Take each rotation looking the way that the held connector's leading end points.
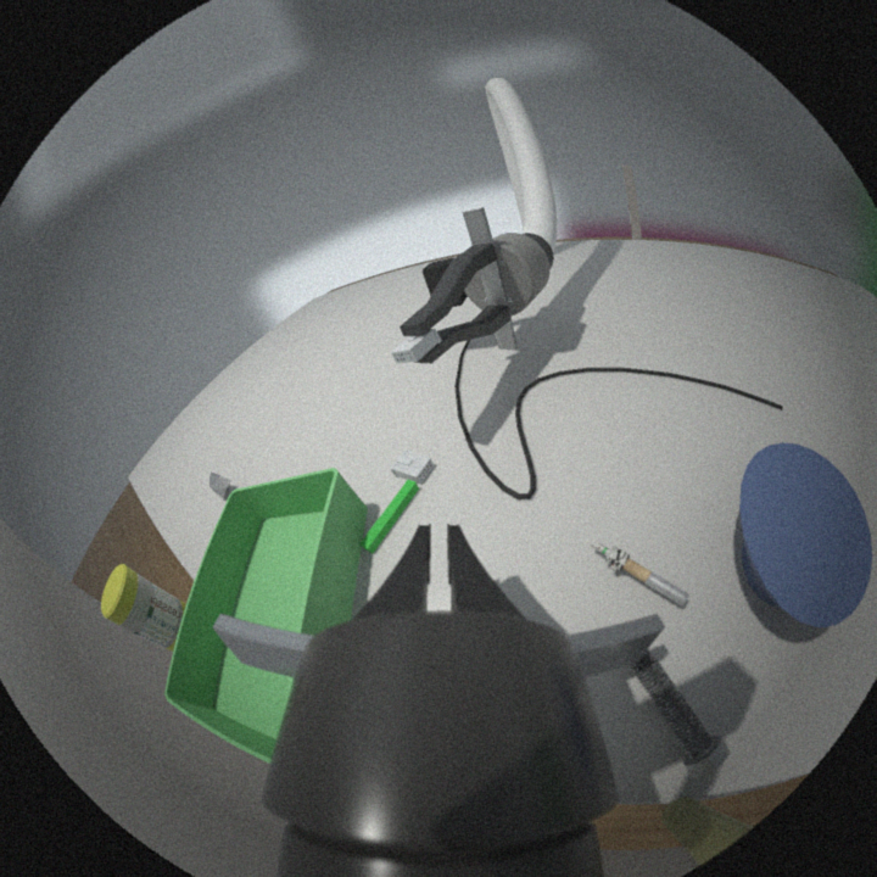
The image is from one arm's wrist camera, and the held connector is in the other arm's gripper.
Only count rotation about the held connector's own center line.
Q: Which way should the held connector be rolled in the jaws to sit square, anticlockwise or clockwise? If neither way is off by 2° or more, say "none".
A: anticlockwise
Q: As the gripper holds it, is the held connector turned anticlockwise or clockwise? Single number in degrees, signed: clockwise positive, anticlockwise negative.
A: +9
